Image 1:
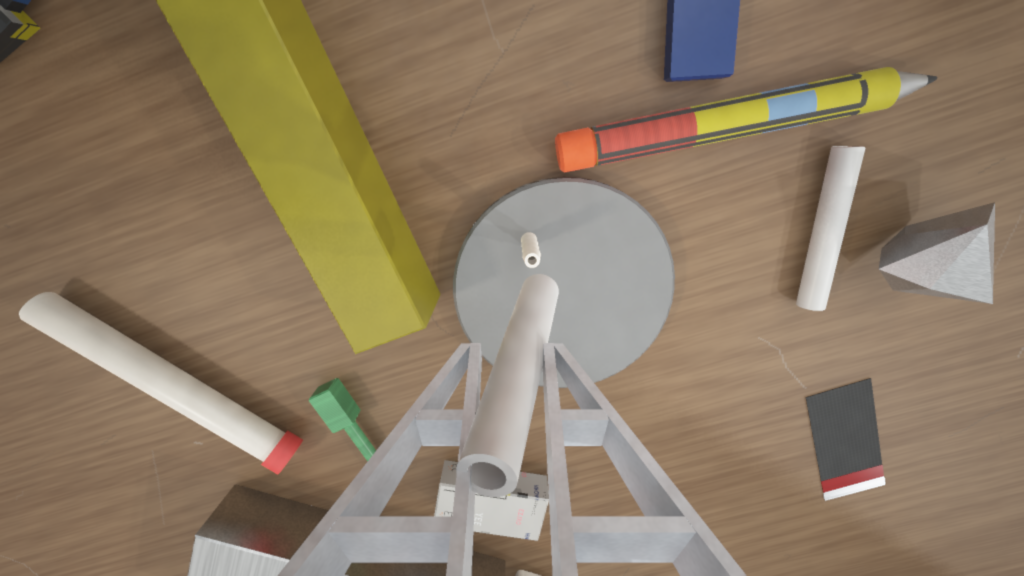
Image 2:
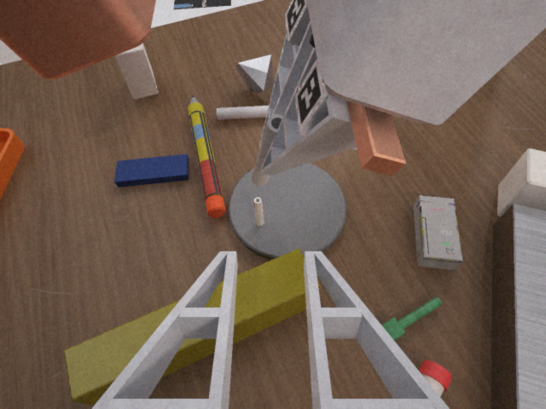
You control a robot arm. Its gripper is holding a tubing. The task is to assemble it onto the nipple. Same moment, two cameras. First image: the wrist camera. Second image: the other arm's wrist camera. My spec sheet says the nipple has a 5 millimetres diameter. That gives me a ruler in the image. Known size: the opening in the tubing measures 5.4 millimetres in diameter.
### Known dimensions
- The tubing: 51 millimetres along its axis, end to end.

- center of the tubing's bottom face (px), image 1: [540, 289]
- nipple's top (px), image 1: [532, 260]
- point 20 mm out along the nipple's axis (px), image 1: [536, 284]
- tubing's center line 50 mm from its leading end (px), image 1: [487, 472]
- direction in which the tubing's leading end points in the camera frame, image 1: [0.19, -0.48, 0.85]
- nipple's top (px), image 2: [257, 200]
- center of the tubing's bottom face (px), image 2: [259, 179]
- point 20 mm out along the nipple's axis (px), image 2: [255, 178]
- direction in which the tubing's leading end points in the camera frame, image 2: [-0.17, 0.37, 0.92]
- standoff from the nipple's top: 1.77 cm
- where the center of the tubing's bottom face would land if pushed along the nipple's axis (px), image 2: [261, 198]
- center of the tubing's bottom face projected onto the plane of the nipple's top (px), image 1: [536, 267]

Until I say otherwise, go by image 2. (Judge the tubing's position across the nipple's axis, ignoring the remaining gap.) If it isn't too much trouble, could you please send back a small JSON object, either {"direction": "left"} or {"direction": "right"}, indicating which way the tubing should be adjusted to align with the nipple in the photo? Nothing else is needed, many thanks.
{"direction": "left"}

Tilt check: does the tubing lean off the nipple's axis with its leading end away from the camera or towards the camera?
away

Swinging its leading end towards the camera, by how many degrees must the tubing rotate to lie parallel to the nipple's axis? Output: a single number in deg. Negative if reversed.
12

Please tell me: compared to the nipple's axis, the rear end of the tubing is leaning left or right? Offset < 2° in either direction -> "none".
right

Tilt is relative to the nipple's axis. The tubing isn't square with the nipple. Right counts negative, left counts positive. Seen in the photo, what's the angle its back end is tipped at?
-10°

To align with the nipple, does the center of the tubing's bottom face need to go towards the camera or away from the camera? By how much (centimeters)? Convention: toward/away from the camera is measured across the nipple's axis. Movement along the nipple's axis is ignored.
towards, 0.11 cm

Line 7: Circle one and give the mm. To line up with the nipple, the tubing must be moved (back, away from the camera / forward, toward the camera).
Forward, toward the camera, 1.1 mm
